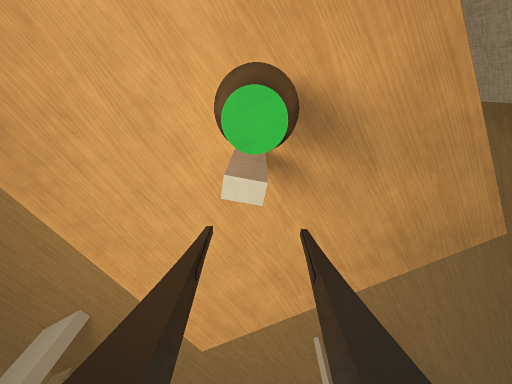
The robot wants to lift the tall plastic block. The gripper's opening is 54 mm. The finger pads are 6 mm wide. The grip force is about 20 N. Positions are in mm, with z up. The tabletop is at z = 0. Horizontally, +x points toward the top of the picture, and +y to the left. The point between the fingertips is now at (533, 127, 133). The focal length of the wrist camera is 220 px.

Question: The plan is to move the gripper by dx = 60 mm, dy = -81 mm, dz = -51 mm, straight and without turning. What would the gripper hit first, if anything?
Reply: Nothing

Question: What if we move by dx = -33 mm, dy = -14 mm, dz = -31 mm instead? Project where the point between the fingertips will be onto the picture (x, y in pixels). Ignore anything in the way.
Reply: (274, 241)

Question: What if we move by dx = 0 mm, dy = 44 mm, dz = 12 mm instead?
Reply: (180, 241)

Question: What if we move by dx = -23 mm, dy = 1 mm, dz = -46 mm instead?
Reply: (256, 221)

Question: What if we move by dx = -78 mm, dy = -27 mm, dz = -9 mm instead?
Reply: (289, 304)
